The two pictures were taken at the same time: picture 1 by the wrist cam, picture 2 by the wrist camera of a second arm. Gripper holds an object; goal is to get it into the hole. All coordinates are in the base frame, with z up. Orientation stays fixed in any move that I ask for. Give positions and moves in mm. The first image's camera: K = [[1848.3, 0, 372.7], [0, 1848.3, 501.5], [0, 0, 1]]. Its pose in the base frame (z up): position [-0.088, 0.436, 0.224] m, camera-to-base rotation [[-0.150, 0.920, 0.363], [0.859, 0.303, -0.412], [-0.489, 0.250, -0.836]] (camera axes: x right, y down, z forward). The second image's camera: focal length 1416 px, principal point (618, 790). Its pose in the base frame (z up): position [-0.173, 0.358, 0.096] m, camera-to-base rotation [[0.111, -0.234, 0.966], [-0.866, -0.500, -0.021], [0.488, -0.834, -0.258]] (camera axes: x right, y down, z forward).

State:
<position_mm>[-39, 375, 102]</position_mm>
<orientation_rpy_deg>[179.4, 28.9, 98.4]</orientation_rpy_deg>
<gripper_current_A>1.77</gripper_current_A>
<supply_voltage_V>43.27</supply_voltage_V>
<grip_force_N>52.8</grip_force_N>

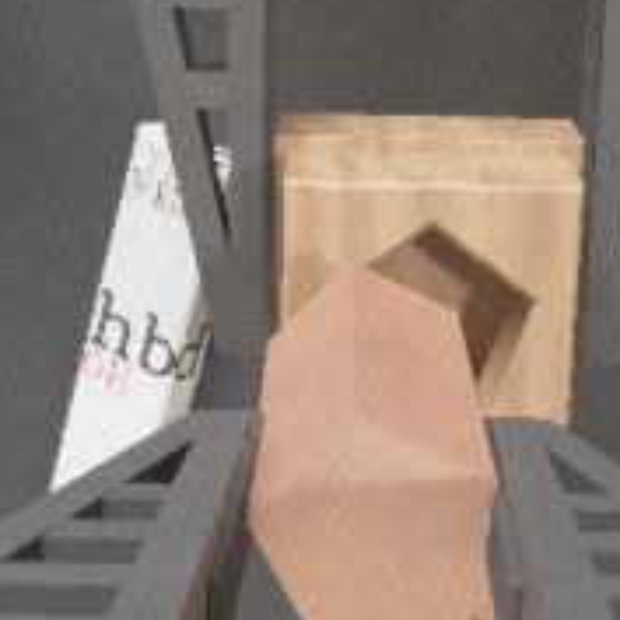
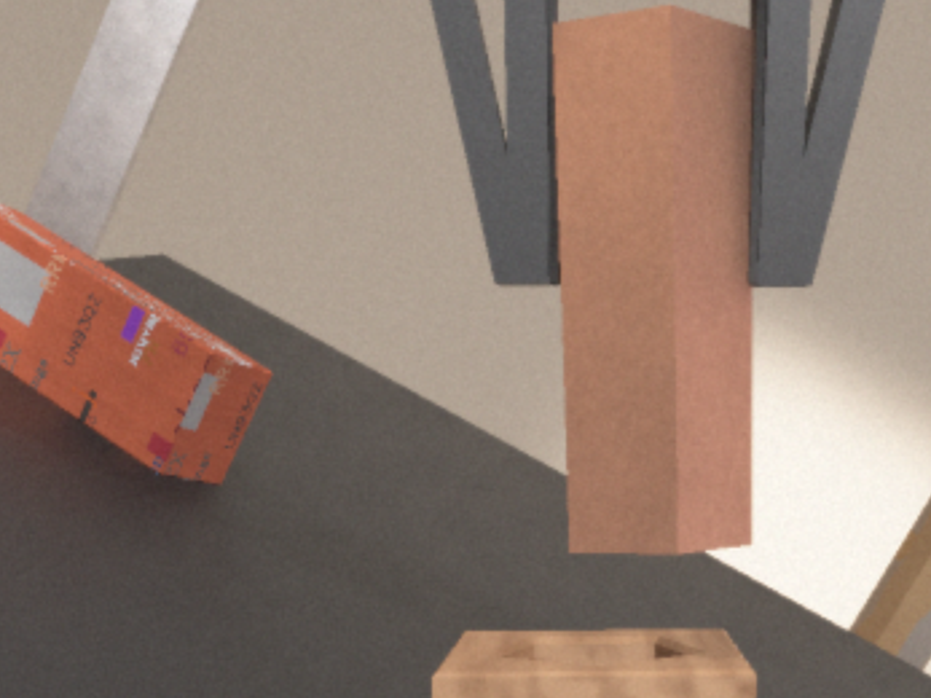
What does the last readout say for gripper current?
1.77 A
